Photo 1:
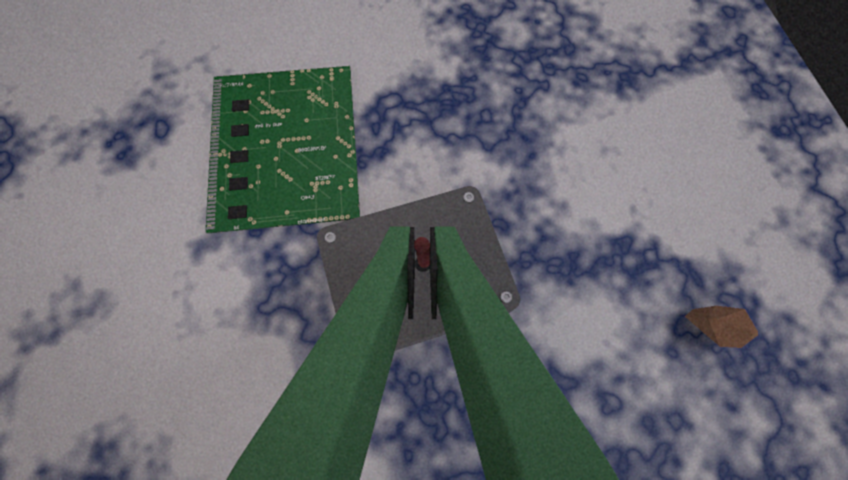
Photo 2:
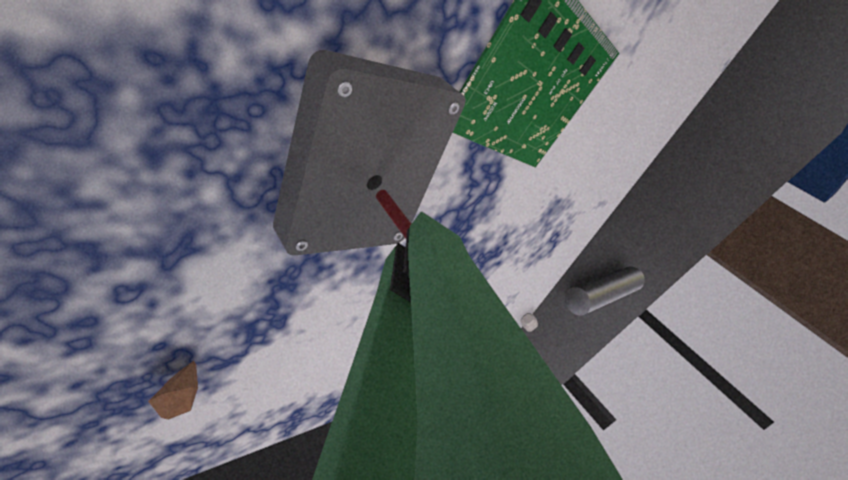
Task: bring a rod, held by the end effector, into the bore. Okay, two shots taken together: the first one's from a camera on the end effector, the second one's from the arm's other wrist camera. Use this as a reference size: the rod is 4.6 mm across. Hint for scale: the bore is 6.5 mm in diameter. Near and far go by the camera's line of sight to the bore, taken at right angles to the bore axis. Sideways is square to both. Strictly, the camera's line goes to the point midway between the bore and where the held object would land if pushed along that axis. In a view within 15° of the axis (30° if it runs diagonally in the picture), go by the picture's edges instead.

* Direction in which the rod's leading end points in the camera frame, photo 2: [-0.46, -0.60, 0.65]
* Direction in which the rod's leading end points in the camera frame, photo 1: [0.01, 0.16, 0.99]
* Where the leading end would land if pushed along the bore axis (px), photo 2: [371, 183]
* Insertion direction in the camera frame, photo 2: [-0.55, -0.65, 0.53]
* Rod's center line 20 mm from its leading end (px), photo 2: [405, 226]

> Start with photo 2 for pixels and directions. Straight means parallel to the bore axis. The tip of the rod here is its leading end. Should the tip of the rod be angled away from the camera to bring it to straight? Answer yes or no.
no

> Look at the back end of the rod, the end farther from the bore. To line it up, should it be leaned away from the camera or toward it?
Away

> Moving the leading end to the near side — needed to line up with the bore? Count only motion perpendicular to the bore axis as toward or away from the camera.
No

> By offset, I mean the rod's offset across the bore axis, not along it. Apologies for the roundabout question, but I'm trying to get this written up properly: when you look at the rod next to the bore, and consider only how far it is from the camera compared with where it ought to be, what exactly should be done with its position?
Move it farther from the camera
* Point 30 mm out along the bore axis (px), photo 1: [422, 240]
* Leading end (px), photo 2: [381, 195]
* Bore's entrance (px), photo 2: [374, 182]
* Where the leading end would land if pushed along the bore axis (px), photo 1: [424, 266]

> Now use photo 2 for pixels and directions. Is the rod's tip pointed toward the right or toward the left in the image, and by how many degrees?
Toward the right, 2°
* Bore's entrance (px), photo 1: [422, 263]
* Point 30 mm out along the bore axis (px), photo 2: [417, 233]
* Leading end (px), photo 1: [424, 261]
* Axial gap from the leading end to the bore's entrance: 7.5 mm

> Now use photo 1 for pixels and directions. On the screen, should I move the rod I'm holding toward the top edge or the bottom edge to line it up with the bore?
top

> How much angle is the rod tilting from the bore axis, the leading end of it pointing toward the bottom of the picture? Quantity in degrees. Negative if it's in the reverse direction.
-8
